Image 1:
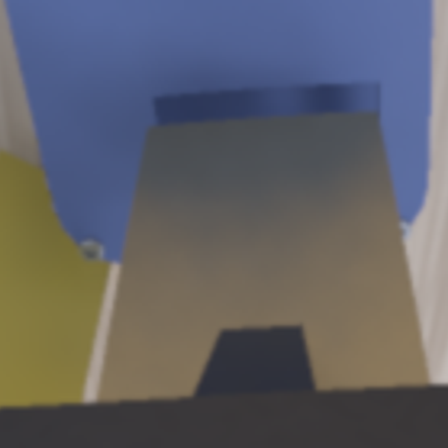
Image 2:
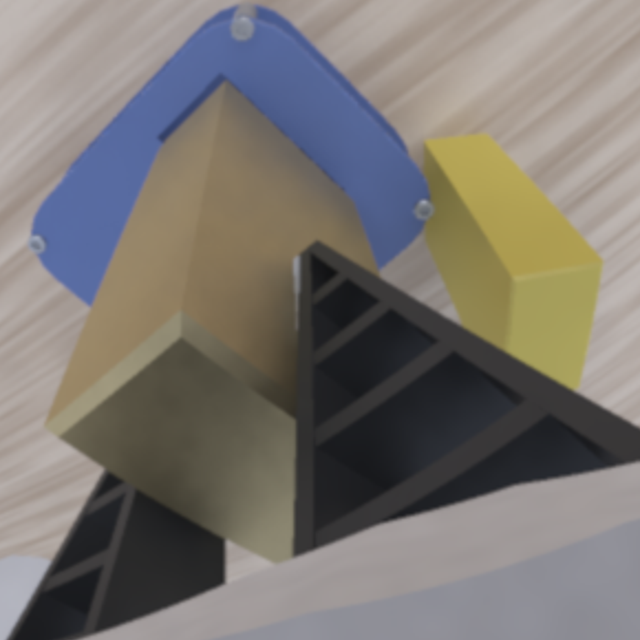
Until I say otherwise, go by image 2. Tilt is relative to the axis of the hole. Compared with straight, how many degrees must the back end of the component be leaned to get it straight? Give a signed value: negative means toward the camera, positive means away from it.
+2°
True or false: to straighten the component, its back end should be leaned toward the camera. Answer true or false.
false
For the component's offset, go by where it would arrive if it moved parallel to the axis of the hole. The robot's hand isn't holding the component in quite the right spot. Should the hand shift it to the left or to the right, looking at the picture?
It should shift it to the left.
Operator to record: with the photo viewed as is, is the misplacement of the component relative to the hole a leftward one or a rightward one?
Rightward
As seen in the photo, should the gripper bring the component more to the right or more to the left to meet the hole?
It should bring it more to the left.
